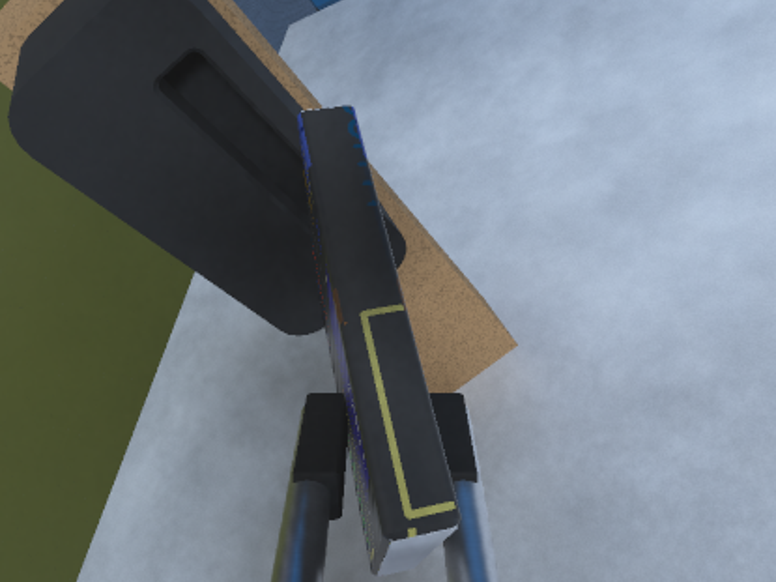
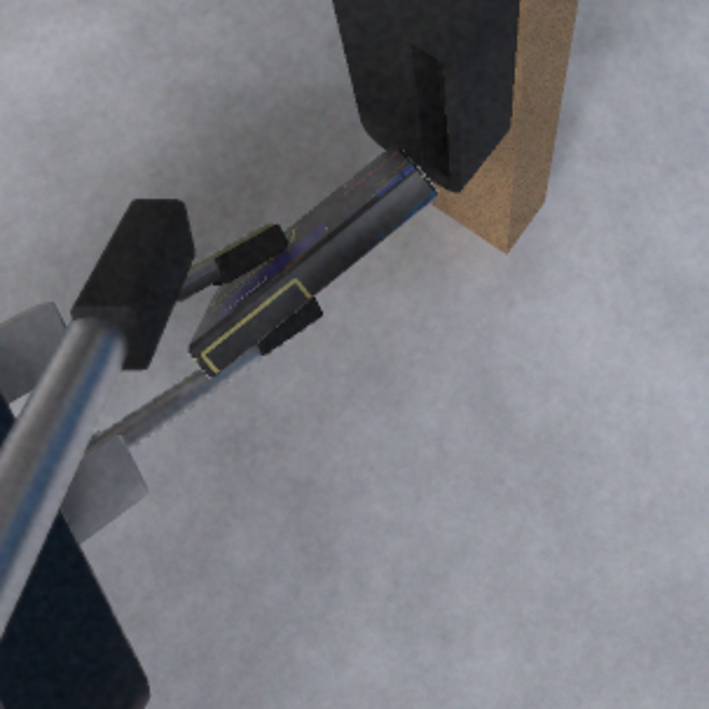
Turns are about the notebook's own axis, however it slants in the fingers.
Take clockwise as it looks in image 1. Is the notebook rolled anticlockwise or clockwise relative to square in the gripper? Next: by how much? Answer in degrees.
Clockwise, 2°
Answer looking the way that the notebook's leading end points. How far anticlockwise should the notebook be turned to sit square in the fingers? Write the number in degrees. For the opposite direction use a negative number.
2
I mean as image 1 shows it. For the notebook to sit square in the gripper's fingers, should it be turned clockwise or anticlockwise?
Anticlockwise
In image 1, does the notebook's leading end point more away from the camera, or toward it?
Away
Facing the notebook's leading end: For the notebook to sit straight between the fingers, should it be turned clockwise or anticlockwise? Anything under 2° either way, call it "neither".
Clockwise
